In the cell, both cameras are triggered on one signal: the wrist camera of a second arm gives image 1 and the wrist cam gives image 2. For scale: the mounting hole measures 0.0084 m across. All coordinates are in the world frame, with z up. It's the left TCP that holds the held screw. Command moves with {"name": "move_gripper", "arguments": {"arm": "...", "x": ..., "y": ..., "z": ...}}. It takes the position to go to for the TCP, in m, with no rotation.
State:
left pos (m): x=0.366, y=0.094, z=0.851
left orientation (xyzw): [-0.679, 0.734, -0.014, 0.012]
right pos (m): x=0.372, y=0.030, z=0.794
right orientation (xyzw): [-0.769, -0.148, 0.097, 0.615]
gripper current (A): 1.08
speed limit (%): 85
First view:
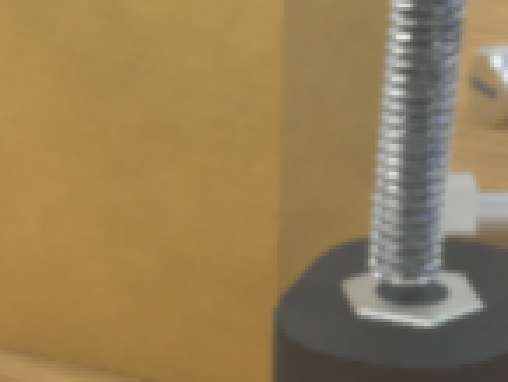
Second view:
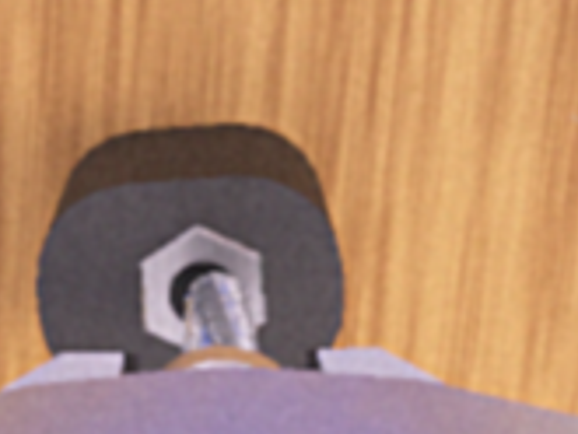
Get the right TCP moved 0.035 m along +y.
{"name": "move_gripper", "arguments": {"arm": "right", "x": 0.372, "y": 0.065, "z": 0.794}}
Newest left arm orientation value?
[-0.679, 0.734, -0.014, 0.012]
